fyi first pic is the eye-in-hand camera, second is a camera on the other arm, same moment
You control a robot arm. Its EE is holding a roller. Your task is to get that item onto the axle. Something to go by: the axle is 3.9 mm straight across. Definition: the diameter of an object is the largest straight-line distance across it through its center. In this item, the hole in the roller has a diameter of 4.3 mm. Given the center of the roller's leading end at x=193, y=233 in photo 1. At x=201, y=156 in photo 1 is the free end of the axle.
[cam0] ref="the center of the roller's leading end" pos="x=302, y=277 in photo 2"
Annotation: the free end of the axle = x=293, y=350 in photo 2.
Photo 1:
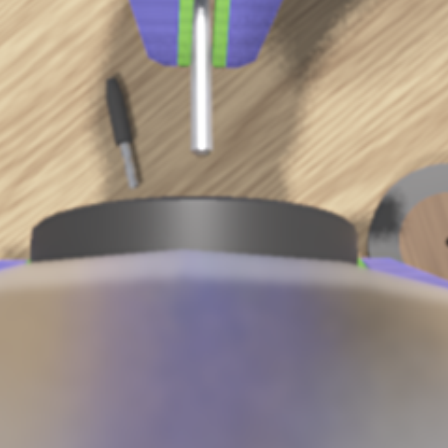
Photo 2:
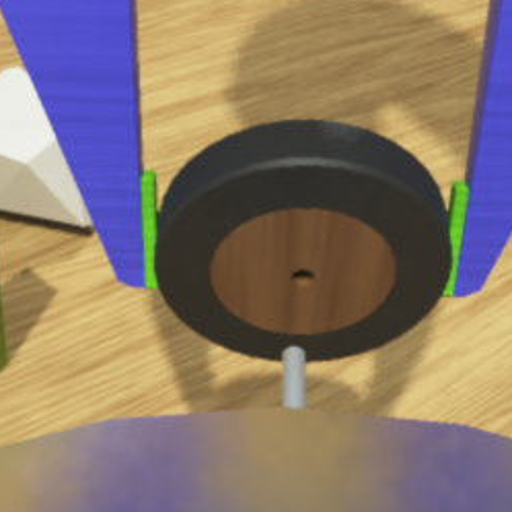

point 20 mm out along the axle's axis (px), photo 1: x=202, y=267
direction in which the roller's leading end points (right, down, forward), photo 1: [0.00, -0.98, 0.20]
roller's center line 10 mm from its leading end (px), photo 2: x=301, y=237
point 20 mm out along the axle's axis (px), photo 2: x=293, y=264
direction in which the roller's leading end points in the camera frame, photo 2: [0.00, 0.83, -0.56]
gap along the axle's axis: 0.015 m
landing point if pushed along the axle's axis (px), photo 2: x=303, y=341
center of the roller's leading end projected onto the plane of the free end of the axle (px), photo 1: x=192, y=151

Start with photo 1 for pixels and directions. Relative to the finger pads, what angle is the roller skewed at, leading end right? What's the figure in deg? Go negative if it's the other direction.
0

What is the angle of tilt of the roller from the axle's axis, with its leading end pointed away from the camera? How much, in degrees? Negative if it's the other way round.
0

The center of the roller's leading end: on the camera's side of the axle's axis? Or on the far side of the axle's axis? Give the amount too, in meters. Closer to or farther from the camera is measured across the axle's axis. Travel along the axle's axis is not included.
camera's side, 0.003 m

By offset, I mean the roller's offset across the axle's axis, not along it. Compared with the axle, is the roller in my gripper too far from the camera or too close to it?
It's too close to the camera.
